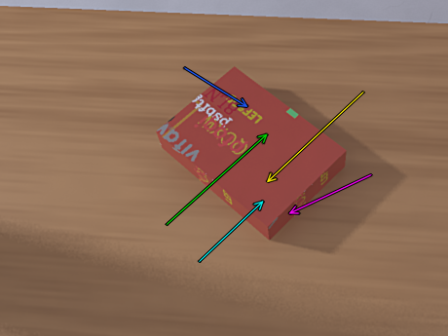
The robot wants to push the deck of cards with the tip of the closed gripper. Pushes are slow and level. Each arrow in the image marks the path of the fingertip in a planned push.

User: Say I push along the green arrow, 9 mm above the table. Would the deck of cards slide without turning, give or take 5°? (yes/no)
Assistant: yes
